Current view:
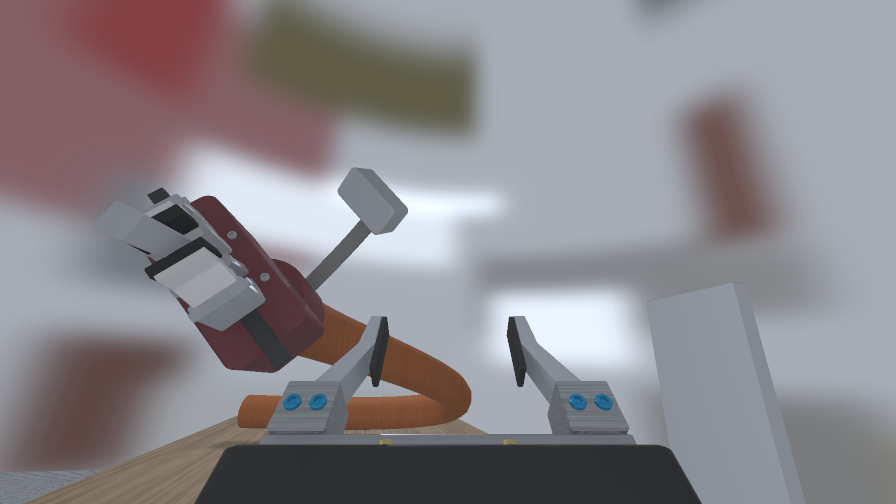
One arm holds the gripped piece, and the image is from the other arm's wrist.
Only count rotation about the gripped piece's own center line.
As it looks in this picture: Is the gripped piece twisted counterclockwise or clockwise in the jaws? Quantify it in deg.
counterclockwise, 22°
